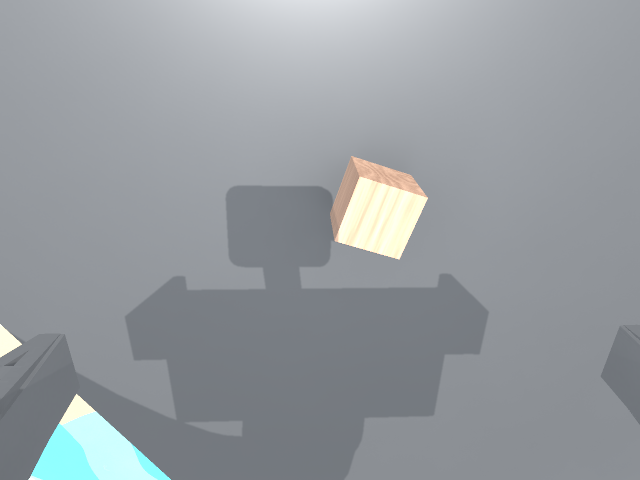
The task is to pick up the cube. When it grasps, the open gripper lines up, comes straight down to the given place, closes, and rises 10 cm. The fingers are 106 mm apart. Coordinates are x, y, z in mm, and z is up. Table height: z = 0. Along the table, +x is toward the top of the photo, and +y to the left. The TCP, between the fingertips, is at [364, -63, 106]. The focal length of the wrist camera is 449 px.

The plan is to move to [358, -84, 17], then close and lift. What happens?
It's held firmly, and lifts cleanly.

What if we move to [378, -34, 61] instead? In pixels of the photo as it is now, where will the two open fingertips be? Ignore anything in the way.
[20, 206] and [418, 206]

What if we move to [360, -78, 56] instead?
[201, 254] and [551, 252]

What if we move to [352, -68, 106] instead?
[113, 406] and [616, 395]
